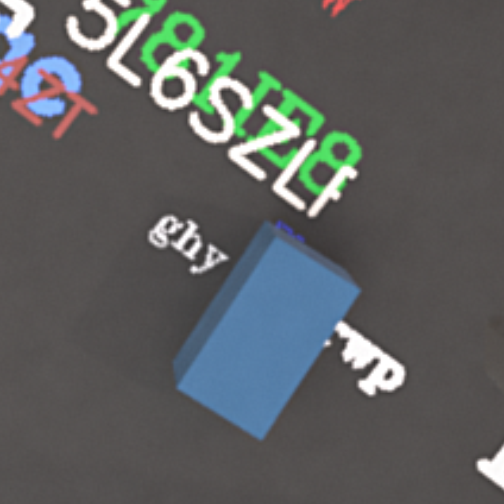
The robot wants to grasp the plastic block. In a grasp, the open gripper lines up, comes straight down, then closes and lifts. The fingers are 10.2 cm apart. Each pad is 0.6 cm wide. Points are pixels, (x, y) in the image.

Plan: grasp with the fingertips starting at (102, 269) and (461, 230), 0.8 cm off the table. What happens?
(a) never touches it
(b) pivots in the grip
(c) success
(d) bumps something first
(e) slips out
e
